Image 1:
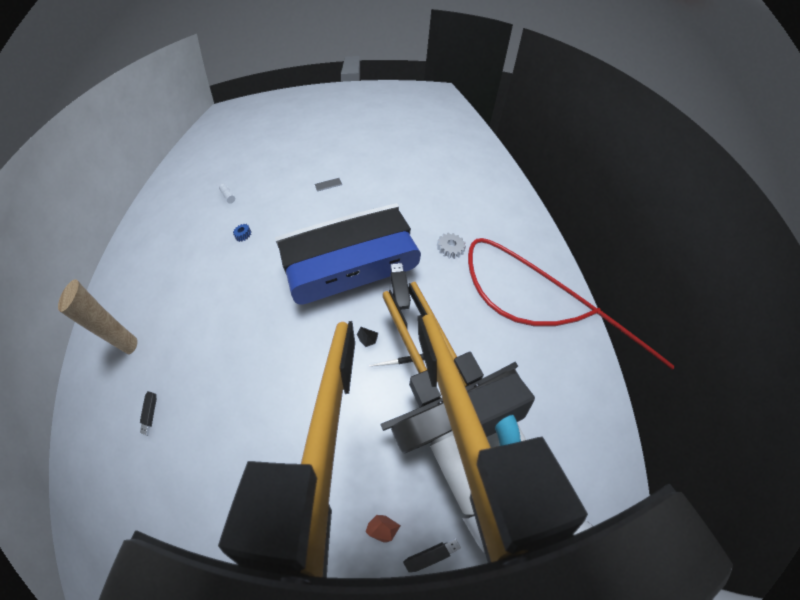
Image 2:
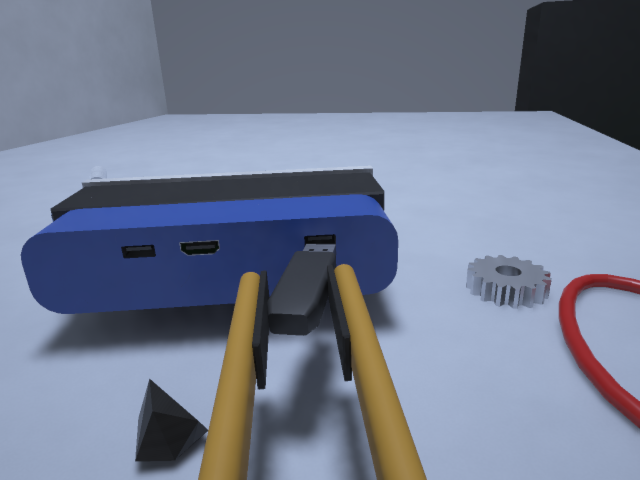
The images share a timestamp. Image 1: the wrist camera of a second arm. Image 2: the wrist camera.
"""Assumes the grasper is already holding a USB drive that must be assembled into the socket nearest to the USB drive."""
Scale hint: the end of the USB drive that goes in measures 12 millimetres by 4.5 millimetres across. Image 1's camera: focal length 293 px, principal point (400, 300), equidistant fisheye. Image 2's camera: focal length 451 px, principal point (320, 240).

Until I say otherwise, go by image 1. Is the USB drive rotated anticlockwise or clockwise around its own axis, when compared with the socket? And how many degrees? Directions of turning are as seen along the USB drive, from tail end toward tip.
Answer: anticlockwise, 1°
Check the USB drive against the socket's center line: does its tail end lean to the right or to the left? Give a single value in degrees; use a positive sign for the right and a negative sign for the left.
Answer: -14
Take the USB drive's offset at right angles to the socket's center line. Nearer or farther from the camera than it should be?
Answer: farther
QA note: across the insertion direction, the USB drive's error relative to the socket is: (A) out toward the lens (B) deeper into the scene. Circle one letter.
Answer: B
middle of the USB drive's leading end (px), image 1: (396, 265)
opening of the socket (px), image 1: (394, 261)
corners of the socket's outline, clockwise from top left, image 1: (389, 261), (400, 258), (400, 261), (389, 264)
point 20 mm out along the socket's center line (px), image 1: (402, 274)
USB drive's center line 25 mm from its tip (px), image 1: (399, 284)
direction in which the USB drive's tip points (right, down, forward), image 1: [-0.15, -0.86, 0.49]
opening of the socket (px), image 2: (320, 241)
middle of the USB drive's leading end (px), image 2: (321, 249)
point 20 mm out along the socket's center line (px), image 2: (324, 261)
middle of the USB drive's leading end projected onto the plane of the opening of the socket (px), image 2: (320, 245)
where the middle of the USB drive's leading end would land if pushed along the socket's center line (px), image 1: (394, 262)
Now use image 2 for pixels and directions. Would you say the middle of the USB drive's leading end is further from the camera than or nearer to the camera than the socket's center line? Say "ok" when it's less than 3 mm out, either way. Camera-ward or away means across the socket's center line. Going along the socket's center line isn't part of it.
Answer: ok
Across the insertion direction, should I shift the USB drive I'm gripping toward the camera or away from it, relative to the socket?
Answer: I should shift it toward the camera.
